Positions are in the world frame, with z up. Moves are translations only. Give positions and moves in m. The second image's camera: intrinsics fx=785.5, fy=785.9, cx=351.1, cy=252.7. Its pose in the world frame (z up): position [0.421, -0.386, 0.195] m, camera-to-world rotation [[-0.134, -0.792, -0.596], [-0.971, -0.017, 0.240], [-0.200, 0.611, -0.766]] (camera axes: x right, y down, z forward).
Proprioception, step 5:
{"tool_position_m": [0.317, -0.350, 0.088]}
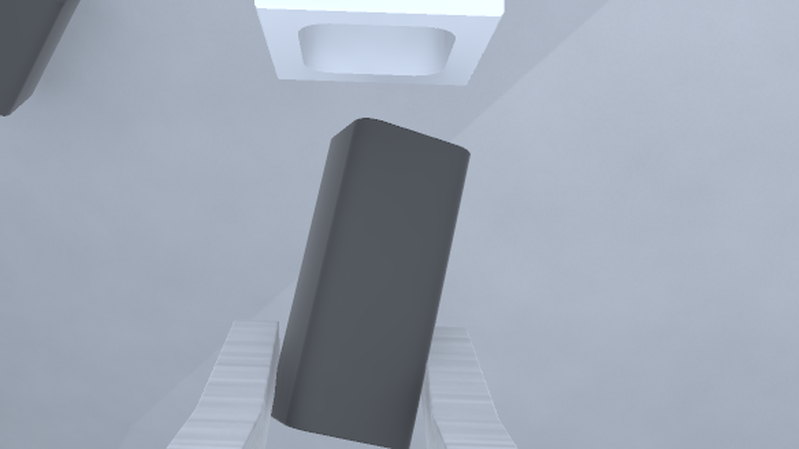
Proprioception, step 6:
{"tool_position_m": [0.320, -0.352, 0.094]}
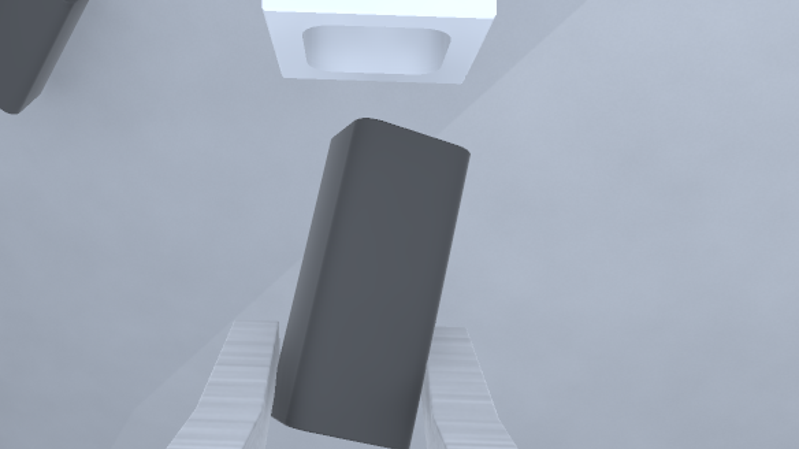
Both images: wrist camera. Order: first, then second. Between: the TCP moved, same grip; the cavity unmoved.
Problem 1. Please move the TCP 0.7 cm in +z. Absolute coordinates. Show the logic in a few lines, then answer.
Now at [0.320, -0.352, 0.094]
Move by [0.000, 0.000, 0.007]
x: 0.320 + 0.000 = 0.320
y: -0.352 + 0.000 = -0.352
z: 0.094 + 0.007 = 0.101
Answer: [0.320, -0.352, 0.101]
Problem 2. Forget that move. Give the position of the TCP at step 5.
[0.317, -0.350, 0.088]
